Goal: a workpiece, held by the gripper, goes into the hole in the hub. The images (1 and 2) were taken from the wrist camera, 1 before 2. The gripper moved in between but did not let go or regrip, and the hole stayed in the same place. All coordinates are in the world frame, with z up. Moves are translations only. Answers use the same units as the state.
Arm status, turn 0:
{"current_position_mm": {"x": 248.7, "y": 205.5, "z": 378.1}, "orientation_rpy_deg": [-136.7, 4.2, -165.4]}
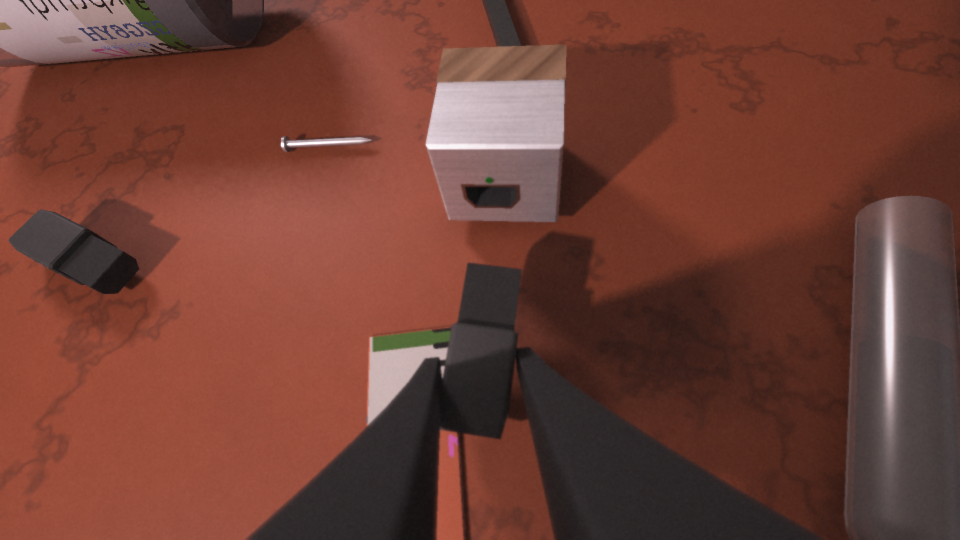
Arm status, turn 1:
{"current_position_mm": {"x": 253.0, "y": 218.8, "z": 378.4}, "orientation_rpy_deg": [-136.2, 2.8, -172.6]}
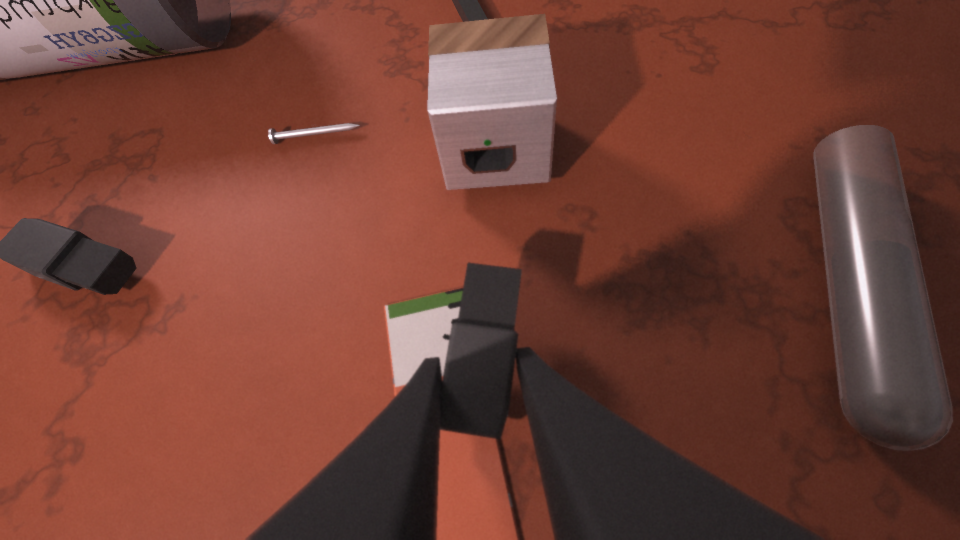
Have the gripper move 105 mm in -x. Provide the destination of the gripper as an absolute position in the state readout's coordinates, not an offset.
{"x": 148.0, "y": 218.8, "z": 378.4}

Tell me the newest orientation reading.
[-136.2, 2.8, -172.6]
